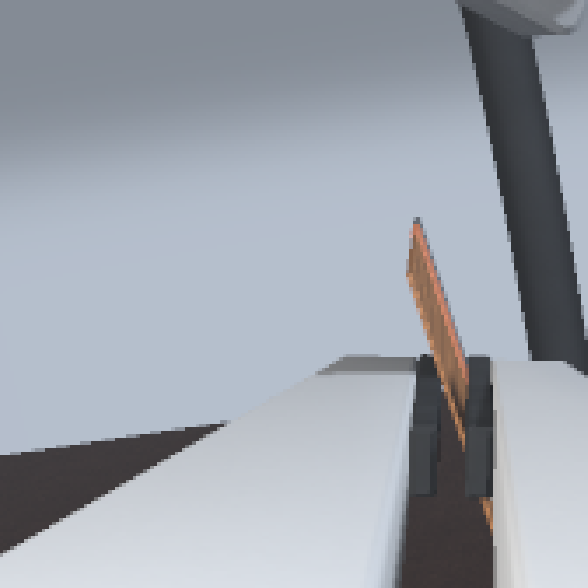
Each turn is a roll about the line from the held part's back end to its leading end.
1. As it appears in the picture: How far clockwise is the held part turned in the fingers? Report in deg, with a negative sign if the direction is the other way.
-19.3
